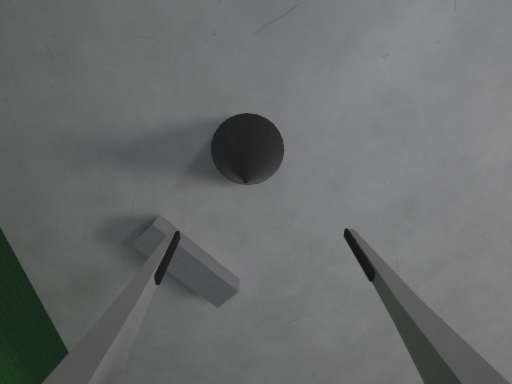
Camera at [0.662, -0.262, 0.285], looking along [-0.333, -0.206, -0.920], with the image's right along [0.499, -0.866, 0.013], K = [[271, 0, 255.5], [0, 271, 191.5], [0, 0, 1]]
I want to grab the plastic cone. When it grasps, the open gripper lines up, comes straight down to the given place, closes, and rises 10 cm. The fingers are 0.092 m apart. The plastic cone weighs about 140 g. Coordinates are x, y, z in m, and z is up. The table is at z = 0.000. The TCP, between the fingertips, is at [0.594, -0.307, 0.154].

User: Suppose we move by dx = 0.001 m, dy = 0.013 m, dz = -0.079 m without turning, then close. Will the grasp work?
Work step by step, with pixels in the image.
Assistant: Open fingertips: [190, 174] and [302, 173]
Their height above the table: 0.075 m
Way in: clear.
The fingers overlap it by 0.018 m from their tips.
Width at the pads: 0.016 m
Once gripped, the pads press on it about 20° from head-on.
Weight: about 140 g
Center of mass: [247, 157], 0.000 m horizontally from the middle of where it's gripped
The pads can hold that.
Answer: Yes

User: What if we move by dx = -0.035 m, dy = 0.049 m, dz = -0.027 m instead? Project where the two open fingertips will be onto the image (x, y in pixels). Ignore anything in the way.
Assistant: [100, 220] and [240, 219]

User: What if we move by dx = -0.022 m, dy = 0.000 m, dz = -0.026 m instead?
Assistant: [176, 238] and [312, 236]

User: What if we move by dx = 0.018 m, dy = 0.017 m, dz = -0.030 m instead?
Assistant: [178, 174] and [324, 173]

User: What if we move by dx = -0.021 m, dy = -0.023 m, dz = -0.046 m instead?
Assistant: [212, 234] and [332, 233]

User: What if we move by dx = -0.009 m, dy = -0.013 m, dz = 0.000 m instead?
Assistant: [194, 255] and [351, 253]

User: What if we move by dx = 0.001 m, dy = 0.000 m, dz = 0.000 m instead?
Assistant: [181, 232] and [345, 230]

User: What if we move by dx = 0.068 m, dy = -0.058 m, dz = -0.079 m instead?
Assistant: [307, 147] and [422, 145]

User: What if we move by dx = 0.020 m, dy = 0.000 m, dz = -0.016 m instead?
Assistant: [200, 193] and [356, 192]
